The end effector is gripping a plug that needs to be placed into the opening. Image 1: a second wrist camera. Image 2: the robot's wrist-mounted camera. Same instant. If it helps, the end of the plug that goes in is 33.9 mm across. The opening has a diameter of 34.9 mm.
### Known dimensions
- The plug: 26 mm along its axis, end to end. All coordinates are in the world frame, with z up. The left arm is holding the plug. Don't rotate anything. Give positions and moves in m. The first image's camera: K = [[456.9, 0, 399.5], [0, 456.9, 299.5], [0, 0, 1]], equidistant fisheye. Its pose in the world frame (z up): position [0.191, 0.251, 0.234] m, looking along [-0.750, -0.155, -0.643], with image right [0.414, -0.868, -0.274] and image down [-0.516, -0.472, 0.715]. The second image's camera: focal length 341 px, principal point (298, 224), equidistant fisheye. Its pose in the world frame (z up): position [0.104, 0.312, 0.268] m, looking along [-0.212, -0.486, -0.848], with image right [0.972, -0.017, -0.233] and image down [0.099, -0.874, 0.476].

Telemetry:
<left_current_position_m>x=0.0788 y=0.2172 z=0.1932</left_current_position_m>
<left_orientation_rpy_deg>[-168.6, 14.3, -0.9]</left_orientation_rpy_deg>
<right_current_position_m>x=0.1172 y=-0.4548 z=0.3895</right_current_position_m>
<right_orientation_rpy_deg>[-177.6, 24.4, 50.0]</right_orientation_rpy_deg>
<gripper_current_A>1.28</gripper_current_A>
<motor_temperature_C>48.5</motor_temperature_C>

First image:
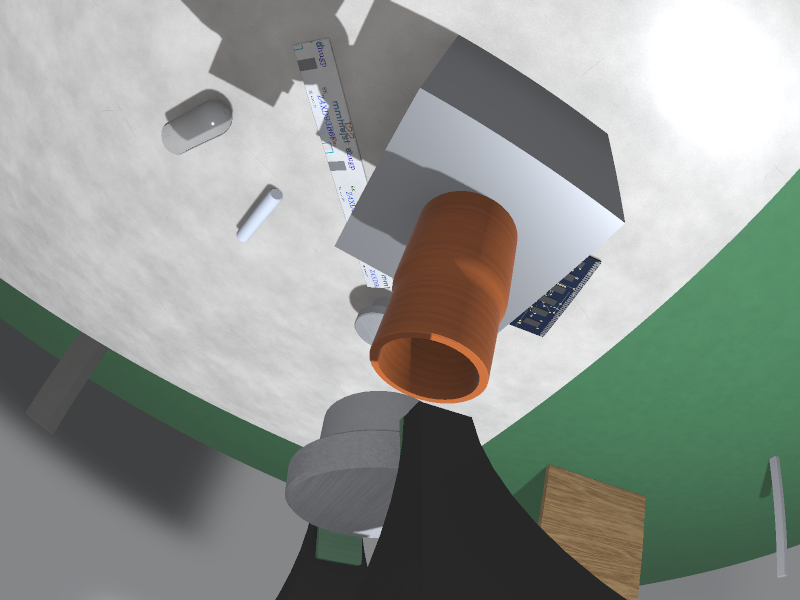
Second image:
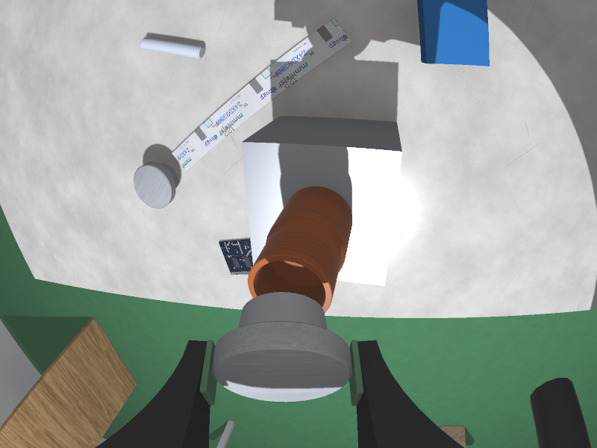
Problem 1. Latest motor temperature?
48.5 C
